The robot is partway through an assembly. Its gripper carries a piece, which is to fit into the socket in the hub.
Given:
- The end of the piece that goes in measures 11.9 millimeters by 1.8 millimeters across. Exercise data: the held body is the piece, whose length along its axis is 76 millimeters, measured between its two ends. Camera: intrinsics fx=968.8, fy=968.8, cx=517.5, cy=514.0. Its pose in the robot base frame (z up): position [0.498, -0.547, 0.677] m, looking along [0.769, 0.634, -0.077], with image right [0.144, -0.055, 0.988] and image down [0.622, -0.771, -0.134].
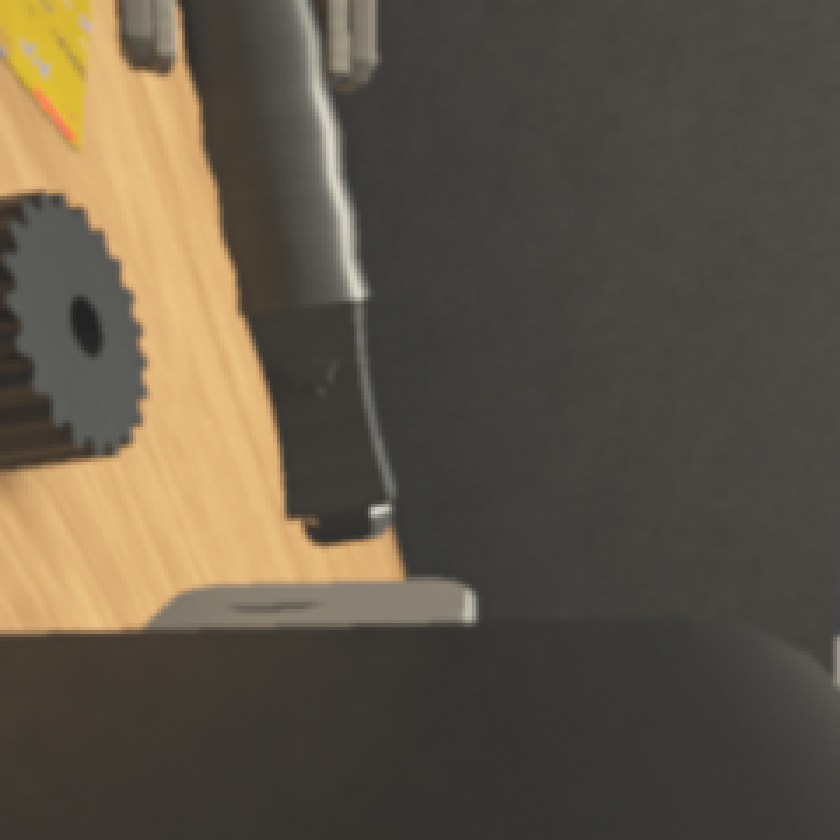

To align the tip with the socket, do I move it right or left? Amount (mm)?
left, 10.8 mm

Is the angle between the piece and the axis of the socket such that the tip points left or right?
right

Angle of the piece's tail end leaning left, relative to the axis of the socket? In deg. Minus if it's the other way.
7

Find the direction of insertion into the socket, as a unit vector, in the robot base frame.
[0.78, -0.61, -0.13]

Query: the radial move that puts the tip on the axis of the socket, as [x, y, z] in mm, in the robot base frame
[-0.2, 2.1, -11.5]

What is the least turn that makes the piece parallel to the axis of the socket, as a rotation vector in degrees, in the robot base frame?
[4, 6, -2]

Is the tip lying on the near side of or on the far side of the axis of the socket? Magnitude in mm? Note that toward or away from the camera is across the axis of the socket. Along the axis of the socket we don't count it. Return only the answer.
near side, 4.5 mm
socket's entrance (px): (272, 606)
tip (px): (349, 542)
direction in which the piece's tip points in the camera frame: [0.14, 0.96, 0.25]
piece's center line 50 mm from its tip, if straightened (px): (326, 146)
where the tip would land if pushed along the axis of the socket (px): (353, 609)
